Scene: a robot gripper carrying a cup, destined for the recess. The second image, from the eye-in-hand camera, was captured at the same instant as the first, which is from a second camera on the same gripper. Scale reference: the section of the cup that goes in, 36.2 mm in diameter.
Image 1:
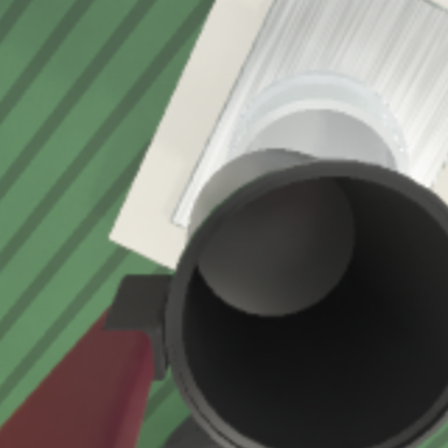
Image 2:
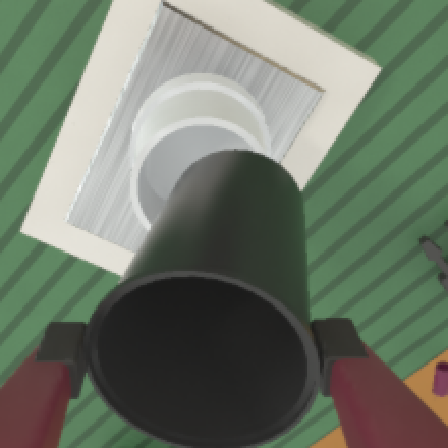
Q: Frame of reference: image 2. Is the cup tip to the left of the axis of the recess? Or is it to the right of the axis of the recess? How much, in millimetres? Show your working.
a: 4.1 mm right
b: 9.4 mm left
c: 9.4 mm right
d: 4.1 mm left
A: Tip at x=236, y=213, recess at x=201, y=189
Gap along the axis ≈ 23.6 mm
Pushed straight in, it lands at x=232, y=178
Its miss has a component of 31.6 px to the right
Scale that way ≈ 3.36 px/mm
Offset = 31.6 / 3.36 = 9.4 mm
Answer: c
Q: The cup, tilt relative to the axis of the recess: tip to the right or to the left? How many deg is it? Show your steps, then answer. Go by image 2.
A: Tip at x=236, y=213
50 mm back along its center line: x=209, y=326
If it were straight, that would be at x=249, y=315
The difference has a component of 41.6 px to the left
At about 4.66 px/mm, that's 41.6 / 4.66 = 8.9 mm
Its rear end leans asin(8.9 / 50) = 10° that way, so its tip points to the right
Answer: Right, 10°
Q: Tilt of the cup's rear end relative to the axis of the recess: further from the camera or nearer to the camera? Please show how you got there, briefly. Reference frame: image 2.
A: Tip at x=236, y=213
50 mm back along its center line: x=209, y=326
If it were straight, that would be at x=249, y=315
The difference has a component of 9.9 px further from the camera
At about 3.85 px/mm, that's 9.9 / 3.85 = 2.6 mm
Its rear end leans asin(2.6 / 50) = 3° that way, so its tip points nearer to the camera
Answer: Further
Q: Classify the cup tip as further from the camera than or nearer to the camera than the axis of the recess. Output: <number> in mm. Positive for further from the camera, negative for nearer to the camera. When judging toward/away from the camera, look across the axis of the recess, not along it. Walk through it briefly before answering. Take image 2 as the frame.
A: Image 2: tip at x=236, y=213, recess at x=201, y=189
Image 1: tip at x=273, y=235, recess at x=317, y=193
Let g be the gap along the axis, d the offset away from image 2's camera, and s the offset to the right in image 2
s ≈ 9.4 mm
In image 2 it looks 6.8 mm out along the axis: 0.4 g + 0.92 d - 0.05 s = 6.8
In image 1 it looks 8.7 mm out along the axis: 0.24 g - 0.97 d + 0.1 s = 8.7
Solving: g = 23.3 mm, d = -2.2 mm
Answer: -2.2
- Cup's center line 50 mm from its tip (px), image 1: x=314, y=300
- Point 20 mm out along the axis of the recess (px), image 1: x=317, y=216
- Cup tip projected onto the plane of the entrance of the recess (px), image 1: x=278, y=207
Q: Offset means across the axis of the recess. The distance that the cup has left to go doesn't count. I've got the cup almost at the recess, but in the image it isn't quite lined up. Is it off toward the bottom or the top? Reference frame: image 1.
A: bottom
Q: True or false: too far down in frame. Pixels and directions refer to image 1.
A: True
